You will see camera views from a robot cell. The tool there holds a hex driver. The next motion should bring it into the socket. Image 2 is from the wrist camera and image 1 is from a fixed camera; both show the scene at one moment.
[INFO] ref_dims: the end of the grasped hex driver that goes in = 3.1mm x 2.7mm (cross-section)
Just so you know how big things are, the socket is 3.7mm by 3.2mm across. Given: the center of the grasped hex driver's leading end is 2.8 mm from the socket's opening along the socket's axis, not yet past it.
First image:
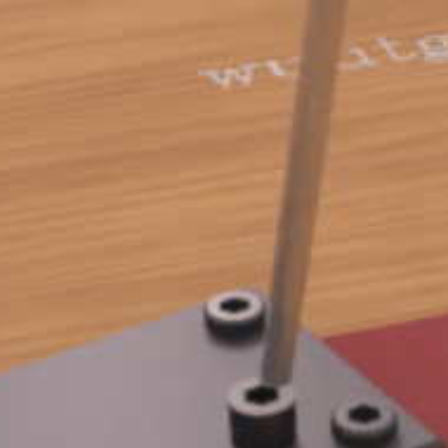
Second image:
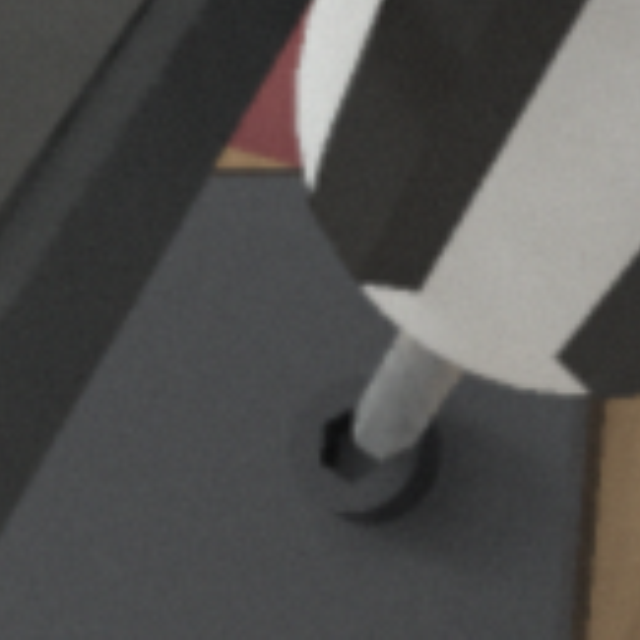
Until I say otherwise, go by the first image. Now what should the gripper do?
Swing the hex driver's tail end 7.4° left and 14.5° away from the camera, pivoting on its tip. Move the hex driver 1 mm left and 1 mm away from the camera. Then guide it straight in.
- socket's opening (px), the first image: (261, 395)
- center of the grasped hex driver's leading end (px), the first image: (275, 377)
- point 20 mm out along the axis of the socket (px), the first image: (250, 203)
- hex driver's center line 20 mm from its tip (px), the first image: (297, 217)
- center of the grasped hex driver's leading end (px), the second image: (384, 426)
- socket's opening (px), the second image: (355, 443)
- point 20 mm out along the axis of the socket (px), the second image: (257, 381)
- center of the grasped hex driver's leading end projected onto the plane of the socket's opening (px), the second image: (397, 434)
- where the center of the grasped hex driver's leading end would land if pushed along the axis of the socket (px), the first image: (276, 403)
